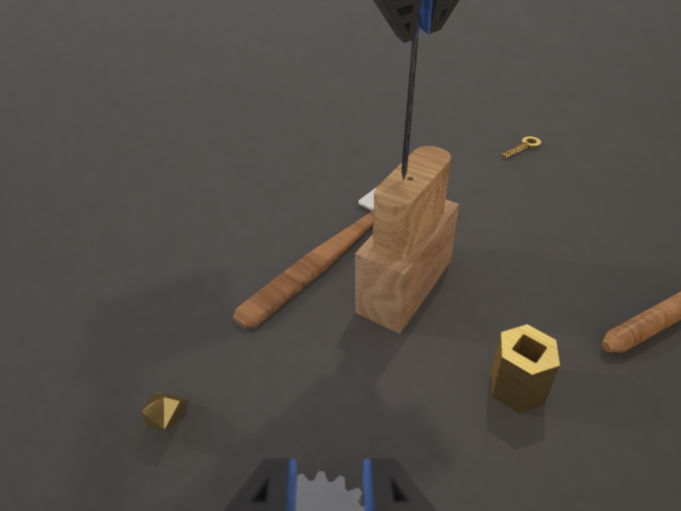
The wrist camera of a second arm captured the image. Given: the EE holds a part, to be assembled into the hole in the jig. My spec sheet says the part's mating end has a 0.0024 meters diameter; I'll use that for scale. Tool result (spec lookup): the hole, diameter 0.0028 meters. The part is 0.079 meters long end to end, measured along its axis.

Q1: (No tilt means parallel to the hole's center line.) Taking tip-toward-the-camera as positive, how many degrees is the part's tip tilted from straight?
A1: 21 degrees
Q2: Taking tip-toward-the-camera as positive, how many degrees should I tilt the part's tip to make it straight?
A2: -21 degrees
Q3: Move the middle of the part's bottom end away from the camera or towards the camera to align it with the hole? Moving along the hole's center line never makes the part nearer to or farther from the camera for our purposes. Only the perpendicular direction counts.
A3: Away
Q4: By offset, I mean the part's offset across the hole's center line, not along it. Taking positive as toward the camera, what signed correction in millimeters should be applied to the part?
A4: -2 mm
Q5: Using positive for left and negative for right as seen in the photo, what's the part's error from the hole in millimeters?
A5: +3 mm
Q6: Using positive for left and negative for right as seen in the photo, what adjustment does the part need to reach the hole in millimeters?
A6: -3 mm
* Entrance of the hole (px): (410,178)
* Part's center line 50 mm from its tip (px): (414,52)
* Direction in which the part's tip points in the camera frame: [-0.04, 0.95, 0.30]
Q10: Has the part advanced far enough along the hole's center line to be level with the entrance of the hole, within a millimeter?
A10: Yes
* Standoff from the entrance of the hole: 0 mm
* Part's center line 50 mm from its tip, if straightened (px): (411,62)
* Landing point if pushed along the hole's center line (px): (403,181)
